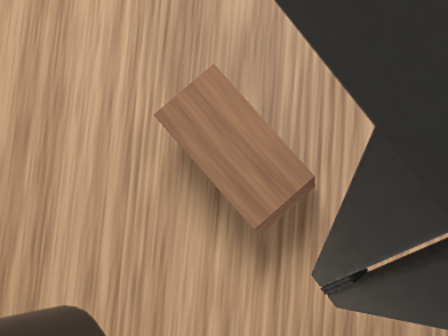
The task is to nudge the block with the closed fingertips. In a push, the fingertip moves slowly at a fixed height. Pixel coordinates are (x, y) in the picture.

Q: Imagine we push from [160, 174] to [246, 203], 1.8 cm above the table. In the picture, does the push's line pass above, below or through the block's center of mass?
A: Below it

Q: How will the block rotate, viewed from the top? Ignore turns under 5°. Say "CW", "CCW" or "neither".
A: CCW
